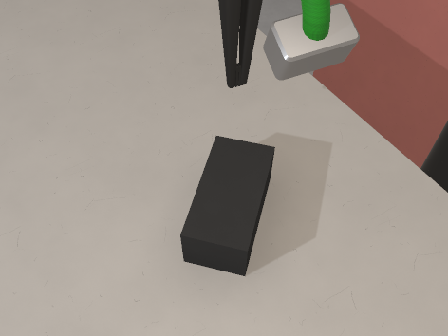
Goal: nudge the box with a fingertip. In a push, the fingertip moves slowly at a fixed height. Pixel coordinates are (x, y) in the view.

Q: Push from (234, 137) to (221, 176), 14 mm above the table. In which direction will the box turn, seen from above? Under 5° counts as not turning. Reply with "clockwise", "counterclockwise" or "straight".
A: counterclockwise
